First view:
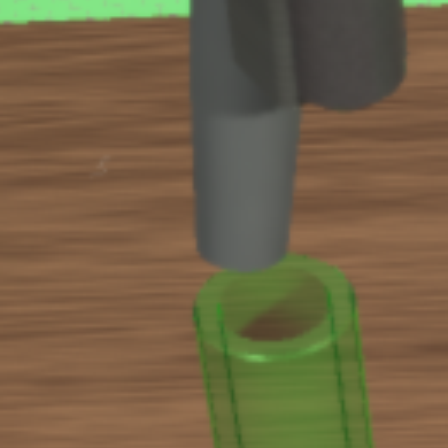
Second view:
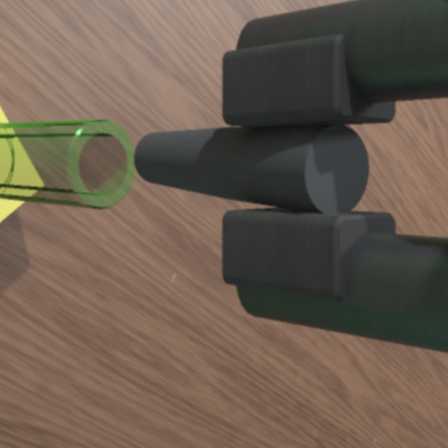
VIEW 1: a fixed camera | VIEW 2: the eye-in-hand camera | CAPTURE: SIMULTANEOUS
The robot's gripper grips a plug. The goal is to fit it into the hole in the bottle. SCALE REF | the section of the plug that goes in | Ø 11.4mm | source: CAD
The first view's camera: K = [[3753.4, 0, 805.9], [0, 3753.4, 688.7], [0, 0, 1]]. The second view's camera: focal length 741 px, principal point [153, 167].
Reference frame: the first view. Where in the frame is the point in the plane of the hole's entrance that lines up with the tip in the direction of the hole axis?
[253, 323]
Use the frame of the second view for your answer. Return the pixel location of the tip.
[155, 157]
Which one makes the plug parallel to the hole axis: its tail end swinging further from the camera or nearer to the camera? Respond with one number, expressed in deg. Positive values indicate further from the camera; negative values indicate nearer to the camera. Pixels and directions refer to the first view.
-6
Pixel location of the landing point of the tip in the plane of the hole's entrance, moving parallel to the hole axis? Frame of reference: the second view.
[117, 157]
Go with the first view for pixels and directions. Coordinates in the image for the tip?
[241, 245]
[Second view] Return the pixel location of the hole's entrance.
[103, 164]
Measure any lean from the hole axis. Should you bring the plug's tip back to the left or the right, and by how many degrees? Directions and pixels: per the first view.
The right, 8°
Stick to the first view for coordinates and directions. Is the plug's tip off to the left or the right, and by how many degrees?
The left, 8°
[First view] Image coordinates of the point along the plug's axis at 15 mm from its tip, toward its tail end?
[245, 119]
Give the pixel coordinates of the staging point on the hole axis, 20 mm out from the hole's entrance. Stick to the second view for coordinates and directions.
[179, 167]
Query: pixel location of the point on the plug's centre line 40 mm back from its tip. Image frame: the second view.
[318, 169]
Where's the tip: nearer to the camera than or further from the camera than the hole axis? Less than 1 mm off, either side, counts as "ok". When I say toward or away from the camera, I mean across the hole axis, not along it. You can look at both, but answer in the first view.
Nearer
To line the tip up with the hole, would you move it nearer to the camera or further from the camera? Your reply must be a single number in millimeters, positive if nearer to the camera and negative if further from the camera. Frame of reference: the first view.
-3
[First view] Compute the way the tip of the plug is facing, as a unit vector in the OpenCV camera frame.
[-0.12, 0.76, 0.64]
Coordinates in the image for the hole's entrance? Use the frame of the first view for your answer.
[274, 303]
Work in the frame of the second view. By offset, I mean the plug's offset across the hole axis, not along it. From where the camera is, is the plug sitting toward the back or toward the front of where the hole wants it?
back
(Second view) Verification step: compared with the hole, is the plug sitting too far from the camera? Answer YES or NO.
YES
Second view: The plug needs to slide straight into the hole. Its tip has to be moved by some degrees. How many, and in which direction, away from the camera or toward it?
10 degrees, toward the camera.
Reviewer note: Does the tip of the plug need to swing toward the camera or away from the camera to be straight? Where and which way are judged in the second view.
The tip needs to swing 10° toward the camera.
